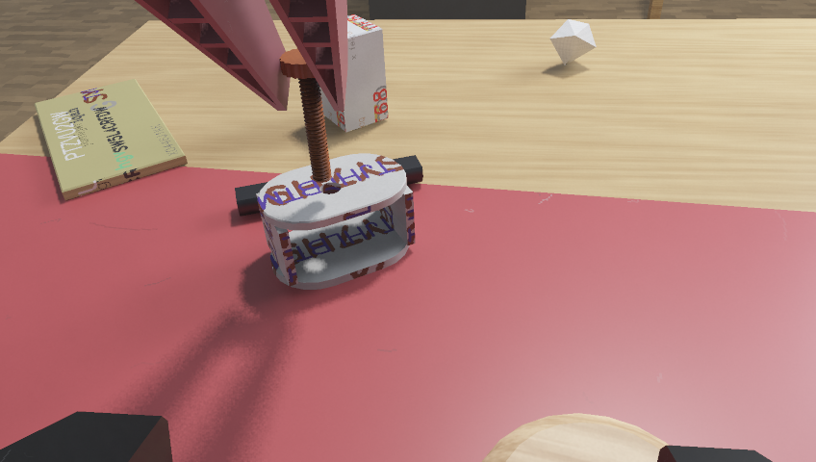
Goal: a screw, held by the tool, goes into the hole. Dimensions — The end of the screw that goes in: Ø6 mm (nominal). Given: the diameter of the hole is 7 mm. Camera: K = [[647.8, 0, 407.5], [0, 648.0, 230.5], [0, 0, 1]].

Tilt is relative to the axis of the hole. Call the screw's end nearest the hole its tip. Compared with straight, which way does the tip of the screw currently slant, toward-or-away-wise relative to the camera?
Toward the camera
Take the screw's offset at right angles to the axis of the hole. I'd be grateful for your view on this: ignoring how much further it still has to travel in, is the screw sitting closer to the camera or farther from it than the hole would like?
closer
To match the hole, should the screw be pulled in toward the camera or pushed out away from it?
Pushed out
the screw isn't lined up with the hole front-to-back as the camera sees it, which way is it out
forward, toward the camera
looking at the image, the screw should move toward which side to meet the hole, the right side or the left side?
the right side
